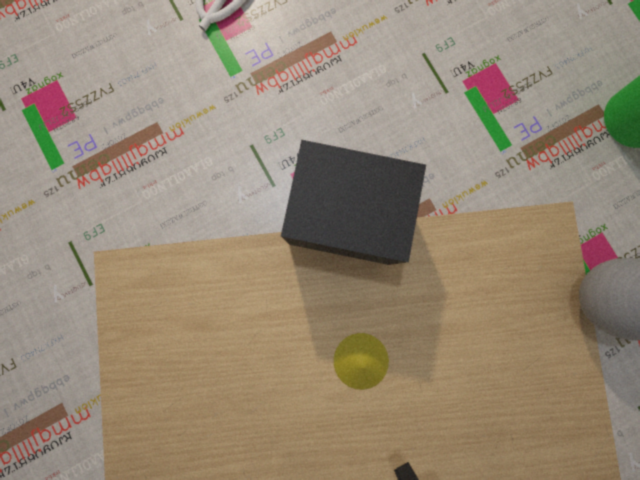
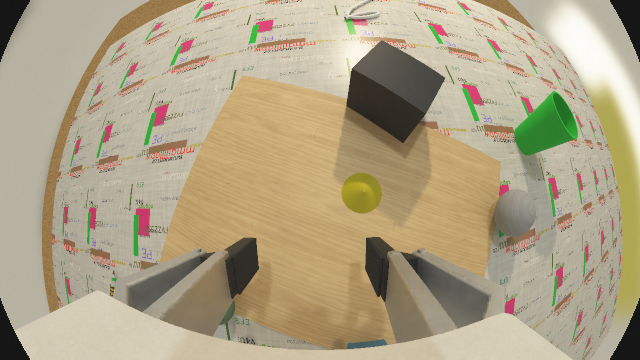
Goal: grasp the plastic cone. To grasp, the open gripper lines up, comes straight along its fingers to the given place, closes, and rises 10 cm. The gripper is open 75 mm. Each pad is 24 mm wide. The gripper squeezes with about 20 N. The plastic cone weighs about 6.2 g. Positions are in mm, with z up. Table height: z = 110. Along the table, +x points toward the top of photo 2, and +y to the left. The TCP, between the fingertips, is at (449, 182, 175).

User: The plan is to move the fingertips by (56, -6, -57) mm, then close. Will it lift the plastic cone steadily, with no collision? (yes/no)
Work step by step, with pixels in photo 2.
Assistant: Open fingertips: (283, 192) and (358, 191)
Their height above the table: 8 mm
Way in: a finger hits the plastic cone at (364, 191).
Answer: no

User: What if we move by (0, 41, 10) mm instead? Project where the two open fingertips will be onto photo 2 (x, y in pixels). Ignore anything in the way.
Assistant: (201, 249) and (303, 256)

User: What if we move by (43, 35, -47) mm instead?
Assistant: (240, 202) and (316, 202)

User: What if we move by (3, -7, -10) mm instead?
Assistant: (271, 249) and (372, 248)

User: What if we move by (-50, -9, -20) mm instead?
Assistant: (277, 311) and (371, 310)
